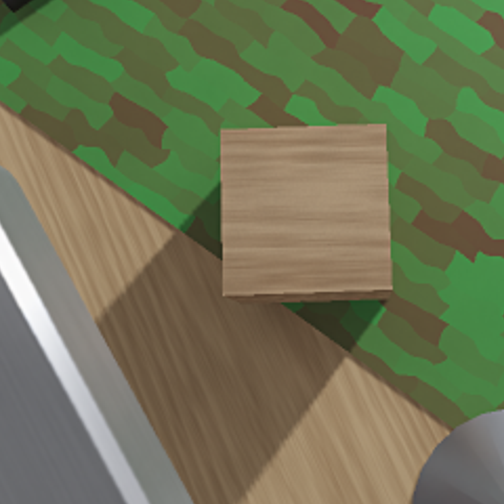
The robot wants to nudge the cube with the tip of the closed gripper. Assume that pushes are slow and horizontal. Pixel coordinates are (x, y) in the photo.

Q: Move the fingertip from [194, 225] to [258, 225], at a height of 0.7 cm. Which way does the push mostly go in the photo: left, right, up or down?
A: right

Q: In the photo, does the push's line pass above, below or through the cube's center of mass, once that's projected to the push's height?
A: Through it

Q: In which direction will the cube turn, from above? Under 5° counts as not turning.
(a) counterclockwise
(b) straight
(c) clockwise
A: b
